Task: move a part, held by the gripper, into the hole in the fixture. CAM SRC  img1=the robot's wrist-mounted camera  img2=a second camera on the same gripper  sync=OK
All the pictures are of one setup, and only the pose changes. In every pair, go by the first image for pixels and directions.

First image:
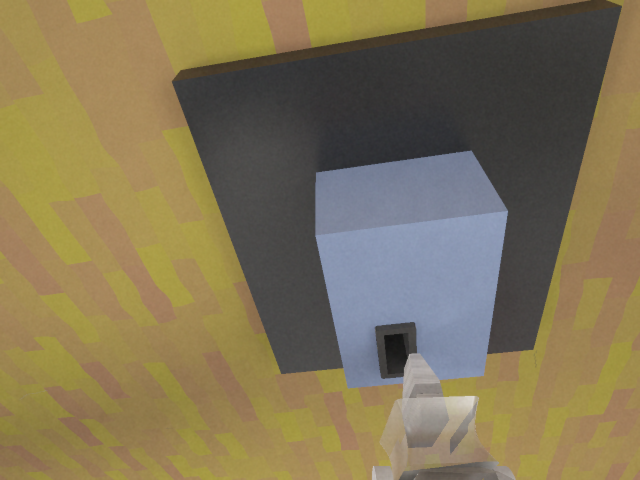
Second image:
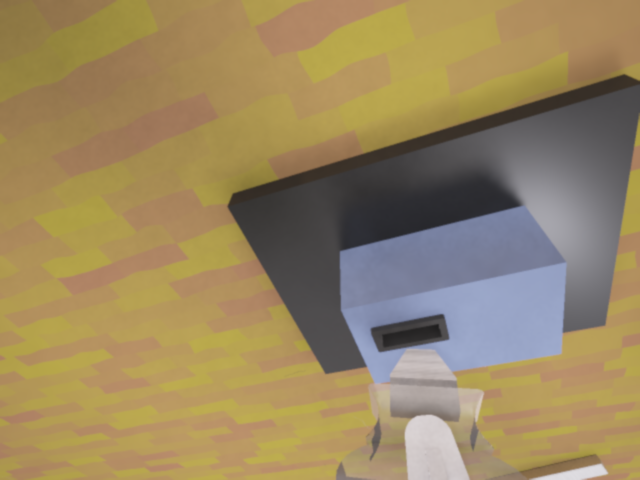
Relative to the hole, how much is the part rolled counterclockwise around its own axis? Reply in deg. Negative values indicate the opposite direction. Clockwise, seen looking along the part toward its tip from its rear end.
-11
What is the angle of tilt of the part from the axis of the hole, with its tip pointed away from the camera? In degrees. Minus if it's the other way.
-8
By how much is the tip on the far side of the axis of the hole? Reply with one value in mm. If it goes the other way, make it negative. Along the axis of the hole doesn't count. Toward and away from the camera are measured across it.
-2
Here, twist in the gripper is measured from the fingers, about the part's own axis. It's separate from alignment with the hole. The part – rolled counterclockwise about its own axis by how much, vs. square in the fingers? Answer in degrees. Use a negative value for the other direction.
-2
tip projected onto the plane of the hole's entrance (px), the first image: (409, 349)

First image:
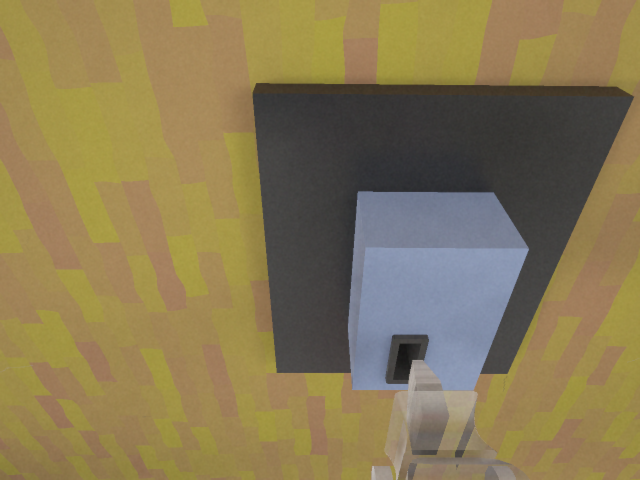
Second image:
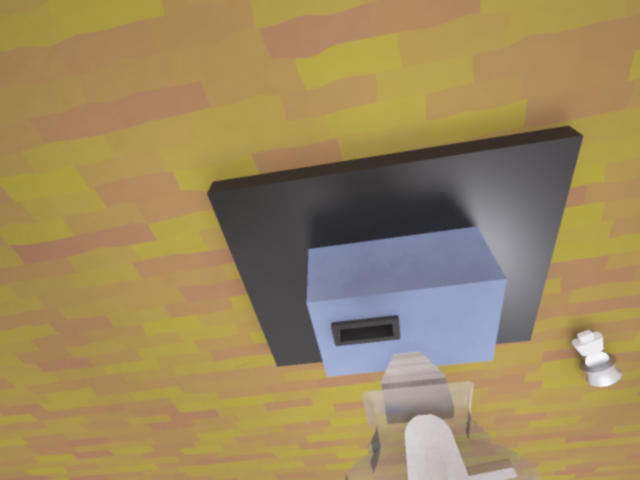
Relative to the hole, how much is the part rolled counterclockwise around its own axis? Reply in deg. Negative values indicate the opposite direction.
1
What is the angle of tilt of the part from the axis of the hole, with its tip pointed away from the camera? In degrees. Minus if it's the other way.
0
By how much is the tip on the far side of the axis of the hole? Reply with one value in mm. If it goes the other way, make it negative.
-12
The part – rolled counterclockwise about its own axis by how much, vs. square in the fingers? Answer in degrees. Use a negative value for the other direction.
0
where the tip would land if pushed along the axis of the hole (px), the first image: (409, 338)
